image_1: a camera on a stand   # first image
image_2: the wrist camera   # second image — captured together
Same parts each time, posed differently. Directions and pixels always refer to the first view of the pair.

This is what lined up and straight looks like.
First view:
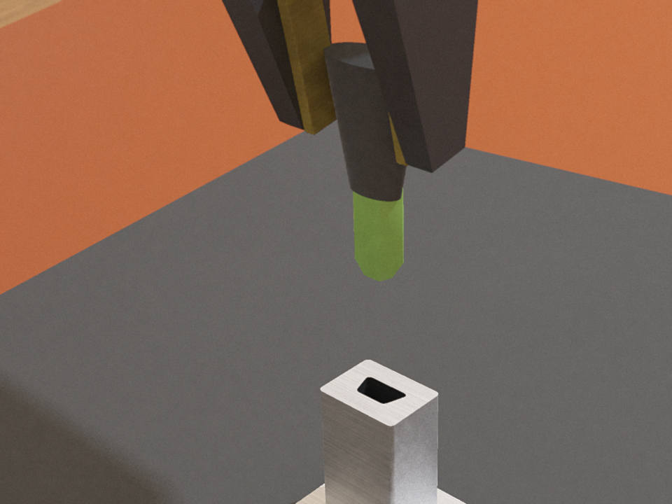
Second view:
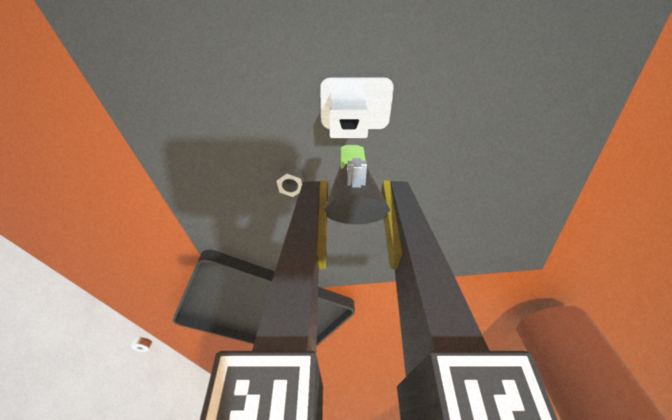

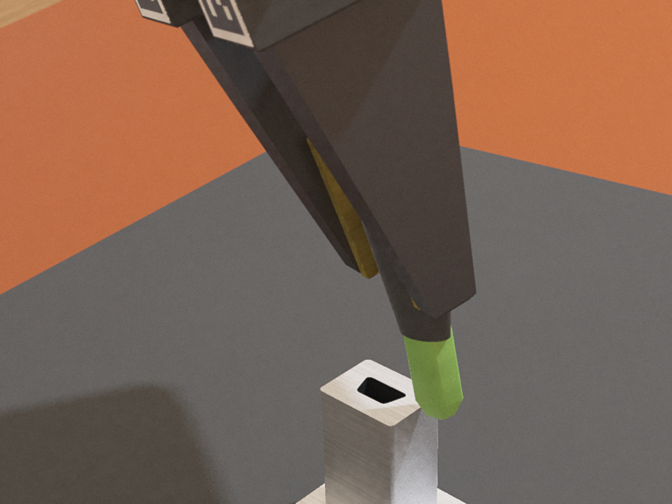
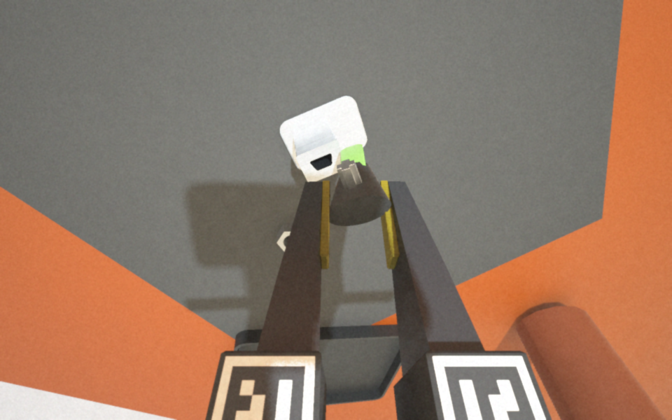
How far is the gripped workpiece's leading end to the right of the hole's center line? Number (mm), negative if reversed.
11.1

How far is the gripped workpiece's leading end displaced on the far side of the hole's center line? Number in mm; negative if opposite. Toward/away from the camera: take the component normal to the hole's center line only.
-8.1

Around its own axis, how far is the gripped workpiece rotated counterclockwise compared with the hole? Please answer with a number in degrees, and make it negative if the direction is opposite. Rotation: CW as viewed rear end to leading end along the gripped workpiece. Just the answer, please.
0

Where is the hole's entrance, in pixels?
x=378, y=391

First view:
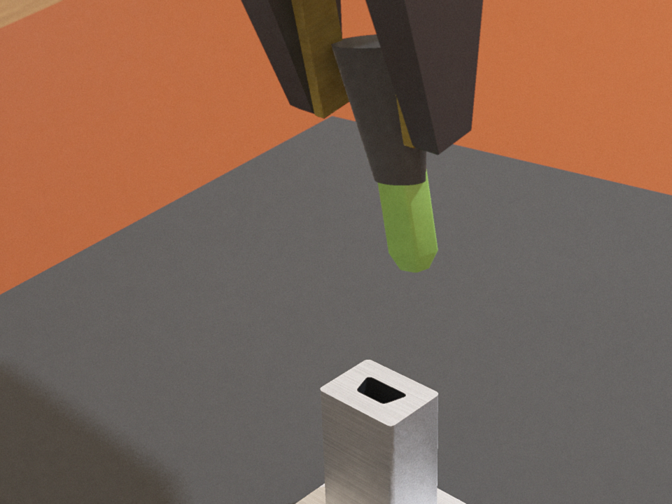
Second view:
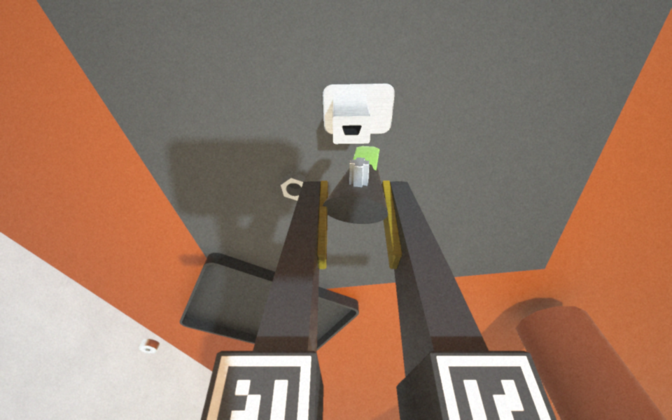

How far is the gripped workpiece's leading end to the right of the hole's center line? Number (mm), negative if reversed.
6.5

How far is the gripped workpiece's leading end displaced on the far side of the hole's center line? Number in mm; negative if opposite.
-1.2

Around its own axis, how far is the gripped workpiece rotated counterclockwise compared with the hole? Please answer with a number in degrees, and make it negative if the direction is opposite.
0

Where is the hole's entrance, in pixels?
x=378, y=391
